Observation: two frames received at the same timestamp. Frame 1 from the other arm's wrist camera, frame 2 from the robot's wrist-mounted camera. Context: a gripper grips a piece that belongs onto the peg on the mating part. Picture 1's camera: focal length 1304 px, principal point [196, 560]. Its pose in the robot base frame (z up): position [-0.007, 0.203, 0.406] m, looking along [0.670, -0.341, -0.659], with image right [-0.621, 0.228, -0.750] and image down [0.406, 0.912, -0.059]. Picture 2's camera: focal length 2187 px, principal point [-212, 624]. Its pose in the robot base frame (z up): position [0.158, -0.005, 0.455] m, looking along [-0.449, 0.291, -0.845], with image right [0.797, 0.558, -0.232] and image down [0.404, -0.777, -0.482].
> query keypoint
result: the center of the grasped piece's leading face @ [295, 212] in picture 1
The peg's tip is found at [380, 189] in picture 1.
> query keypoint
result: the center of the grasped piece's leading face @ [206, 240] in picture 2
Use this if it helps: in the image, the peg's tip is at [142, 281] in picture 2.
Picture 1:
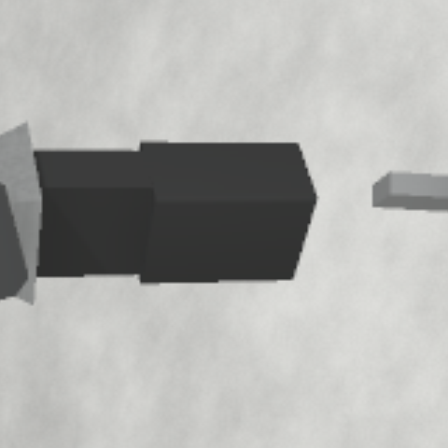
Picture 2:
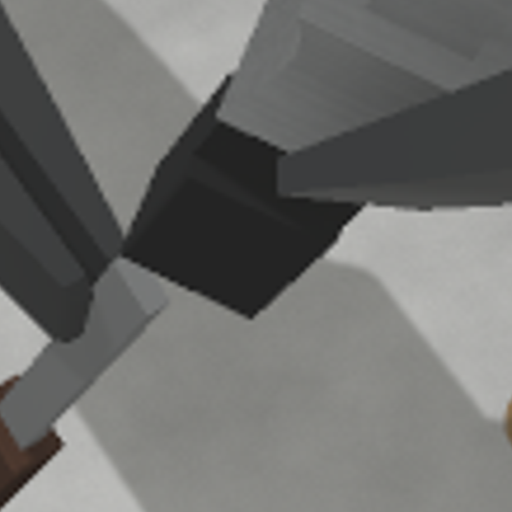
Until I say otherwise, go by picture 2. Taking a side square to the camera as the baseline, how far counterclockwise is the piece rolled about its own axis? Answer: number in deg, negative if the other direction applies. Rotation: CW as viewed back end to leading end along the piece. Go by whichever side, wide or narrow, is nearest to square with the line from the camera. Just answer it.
+18
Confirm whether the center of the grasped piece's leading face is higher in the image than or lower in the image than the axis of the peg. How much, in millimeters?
higher, 0.9 mm
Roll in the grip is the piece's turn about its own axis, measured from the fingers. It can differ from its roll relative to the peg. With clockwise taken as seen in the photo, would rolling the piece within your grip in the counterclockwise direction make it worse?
No
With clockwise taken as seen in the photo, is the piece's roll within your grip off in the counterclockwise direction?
No
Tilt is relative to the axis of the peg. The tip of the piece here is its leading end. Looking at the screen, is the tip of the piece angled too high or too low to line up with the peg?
Too low
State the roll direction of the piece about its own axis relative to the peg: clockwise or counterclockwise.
counterclockwise
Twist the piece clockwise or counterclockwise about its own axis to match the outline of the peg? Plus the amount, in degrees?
clockwise, 34°
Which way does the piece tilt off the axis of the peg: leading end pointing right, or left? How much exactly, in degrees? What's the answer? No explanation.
left, 3°
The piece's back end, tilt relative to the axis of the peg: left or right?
right
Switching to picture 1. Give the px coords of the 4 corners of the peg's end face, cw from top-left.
[372, 185], [389, 171], [389, 193], [372, 207]
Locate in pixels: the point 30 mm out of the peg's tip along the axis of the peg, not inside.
[157, 175]
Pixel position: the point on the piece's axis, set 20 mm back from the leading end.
[146, 214]
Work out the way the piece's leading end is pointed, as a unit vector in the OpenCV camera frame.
[0.97, -0.07, 0.24]
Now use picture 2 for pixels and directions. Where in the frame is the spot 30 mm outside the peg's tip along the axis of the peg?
[224, 186]
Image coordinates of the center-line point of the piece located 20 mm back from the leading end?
[279, 161]
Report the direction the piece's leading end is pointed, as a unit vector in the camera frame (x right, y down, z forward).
[-0.13, 0.18, 0.98]
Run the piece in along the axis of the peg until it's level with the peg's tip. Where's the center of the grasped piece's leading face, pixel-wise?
[175, 274]
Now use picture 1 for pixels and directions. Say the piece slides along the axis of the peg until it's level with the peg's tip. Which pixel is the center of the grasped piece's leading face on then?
[378, 217]
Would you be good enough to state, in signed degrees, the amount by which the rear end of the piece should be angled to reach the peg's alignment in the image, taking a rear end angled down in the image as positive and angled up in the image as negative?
-4°
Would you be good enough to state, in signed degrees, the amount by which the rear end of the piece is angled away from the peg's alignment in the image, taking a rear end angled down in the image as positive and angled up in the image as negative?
+4°
